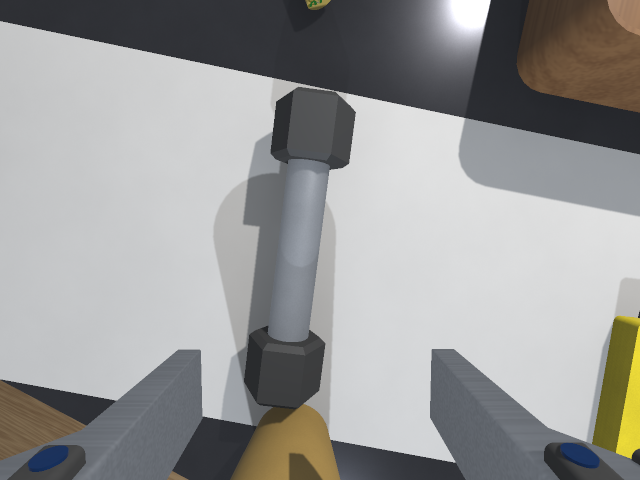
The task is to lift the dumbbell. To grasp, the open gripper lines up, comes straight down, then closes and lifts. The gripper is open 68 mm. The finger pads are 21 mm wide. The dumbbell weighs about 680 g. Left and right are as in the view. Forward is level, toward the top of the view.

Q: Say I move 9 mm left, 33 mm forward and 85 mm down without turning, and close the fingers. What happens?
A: It slips out of the fingers as they lift.

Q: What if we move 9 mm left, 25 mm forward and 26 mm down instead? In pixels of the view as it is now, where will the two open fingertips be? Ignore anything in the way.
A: [200, 284] and [382, 284]

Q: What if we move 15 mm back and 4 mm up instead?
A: [197, 441] and [434, 440]

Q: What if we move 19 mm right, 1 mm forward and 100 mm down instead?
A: [292, 298] and [403, 298]

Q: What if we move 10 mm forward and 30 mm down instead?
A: [229, 319] and [403, 319]

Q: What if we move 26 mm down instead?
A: [226, 349] and [406, 348]

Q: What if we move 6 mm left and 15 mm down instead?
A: [201, 362] and [398, 362]

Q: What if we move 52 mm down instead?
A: [242, 326] and [390, 325]
